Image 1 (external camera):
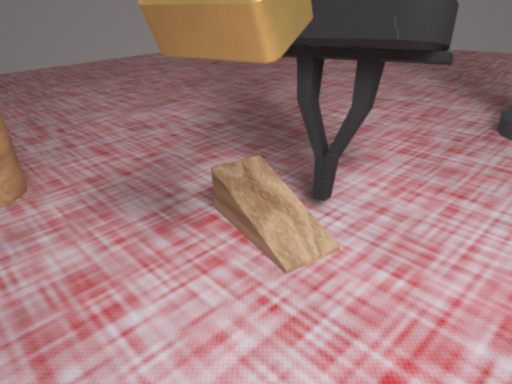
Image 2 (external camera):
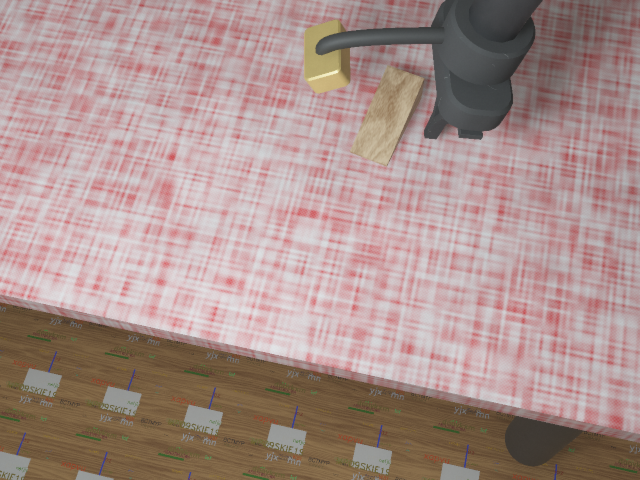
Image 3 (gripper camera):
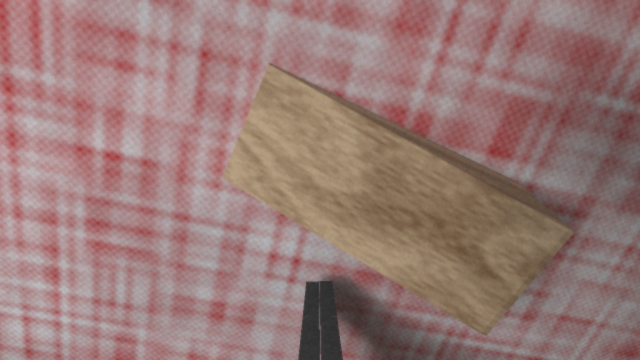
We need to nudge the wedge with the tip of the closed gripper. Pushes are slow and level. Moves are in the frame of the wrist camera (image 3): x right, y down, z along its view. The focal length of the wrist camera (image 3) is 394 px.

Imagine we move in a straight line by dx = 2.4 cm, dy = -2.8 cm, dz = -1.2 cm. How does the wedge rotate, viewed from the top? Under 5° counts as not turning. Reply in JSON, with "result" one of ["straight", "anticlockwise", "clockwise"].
{"result": "straight"}

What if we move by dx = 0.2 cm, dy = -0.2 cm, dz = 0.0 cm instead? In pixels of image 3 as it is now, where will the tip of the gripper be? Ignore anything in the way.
(324, 286)

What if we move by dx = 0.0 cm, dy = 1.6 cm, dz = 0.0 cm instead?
(319, 335)

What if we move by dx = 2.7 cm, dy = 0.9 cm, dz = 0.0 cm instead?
(393, 315)
